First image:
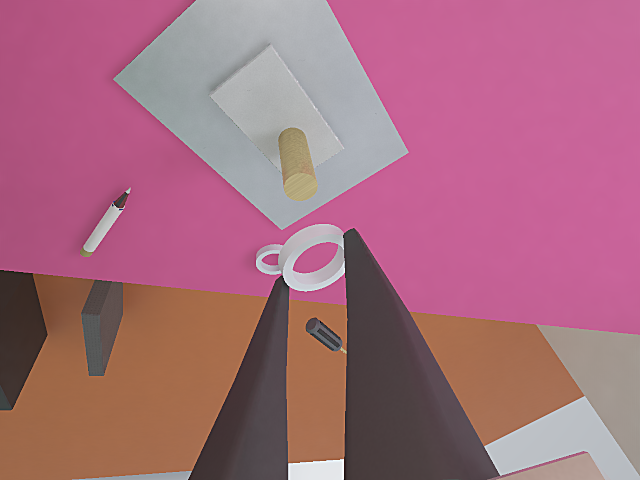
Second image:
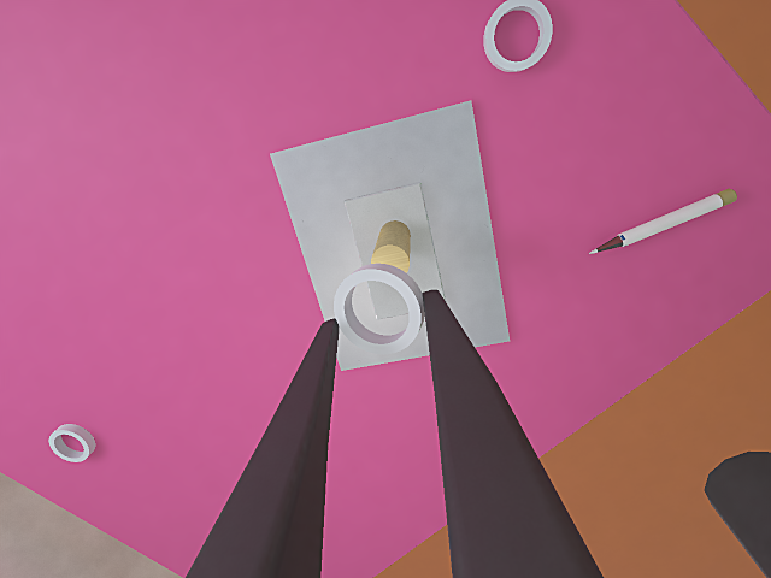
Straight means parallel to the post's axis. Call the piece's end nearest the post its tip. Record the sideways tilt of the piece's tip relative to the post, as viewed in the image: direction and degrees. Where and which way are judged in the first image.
Left, 14°
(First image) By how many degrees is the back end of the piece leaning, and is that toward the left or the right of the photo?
14°, toward the right.
